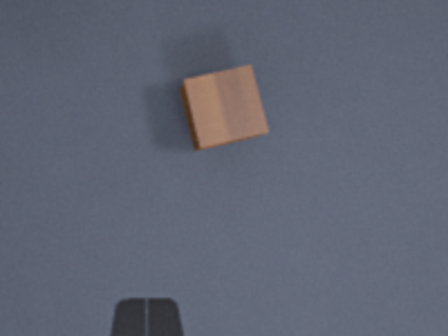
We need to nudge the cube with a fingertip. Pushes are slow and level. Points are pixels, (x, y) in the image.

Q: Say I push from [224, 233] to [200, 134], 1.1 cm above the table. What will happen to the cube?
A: It slides, and turns clockwise by about 15° (seen from above).

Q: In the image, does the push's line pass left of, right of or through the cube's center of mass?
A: Left of it

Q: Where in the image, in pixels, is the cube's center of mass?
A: [221, 110]

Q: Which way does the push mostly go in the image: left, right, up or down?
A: up
